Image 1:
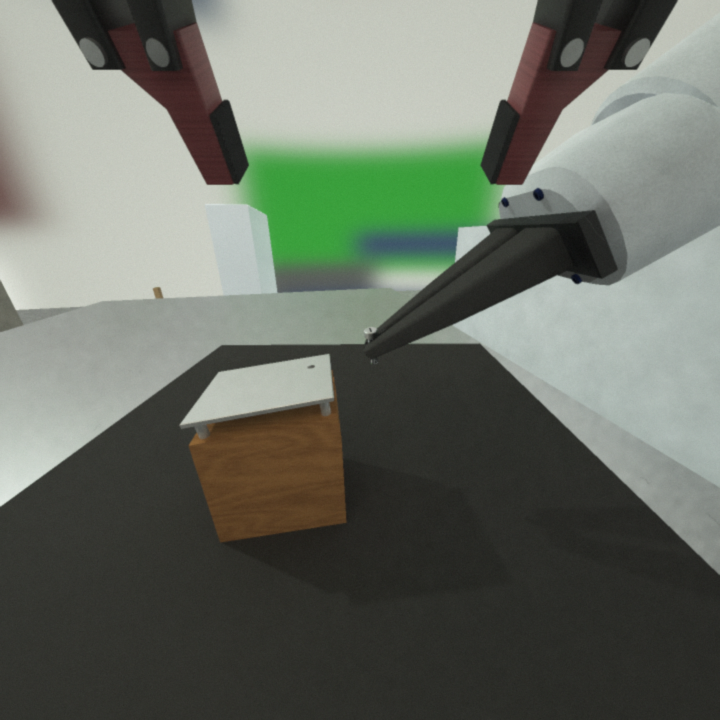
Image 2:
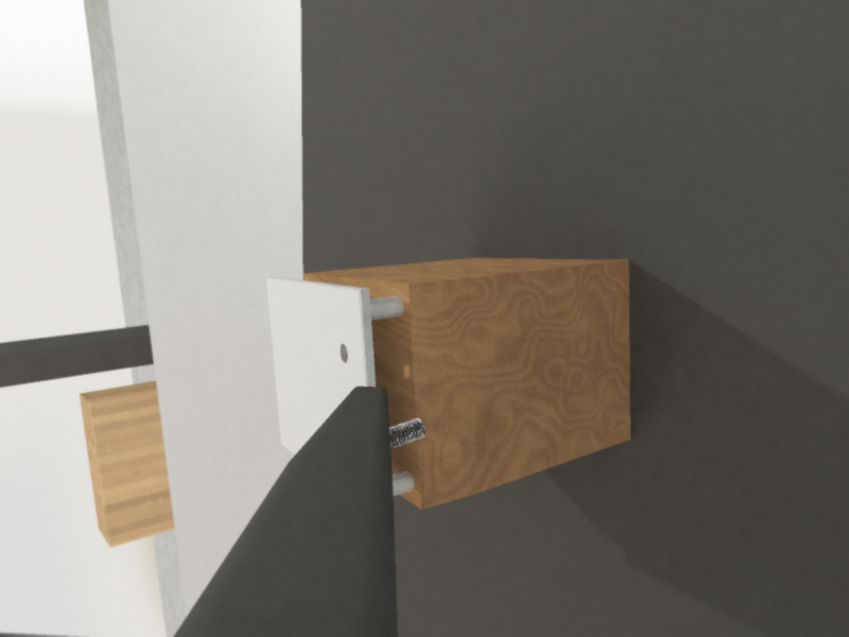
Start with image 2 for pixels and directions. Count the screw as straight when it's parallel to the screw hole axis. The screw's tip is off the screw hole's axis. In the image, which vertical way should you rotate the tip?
Down
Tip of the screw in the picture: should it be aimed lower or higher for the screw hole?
lower
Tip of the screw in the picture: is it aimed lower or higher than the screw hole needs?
higher
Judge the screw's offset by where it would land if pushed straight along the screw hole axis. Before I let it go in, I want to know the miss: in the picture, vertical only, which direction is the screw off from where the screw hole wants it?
Down
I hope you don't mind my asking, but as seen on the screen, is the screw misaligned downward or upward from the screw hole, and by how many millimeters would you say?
Downward, 19 mm
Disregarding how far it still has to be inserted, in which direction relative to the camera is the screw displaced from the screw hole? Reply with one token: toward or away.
toward
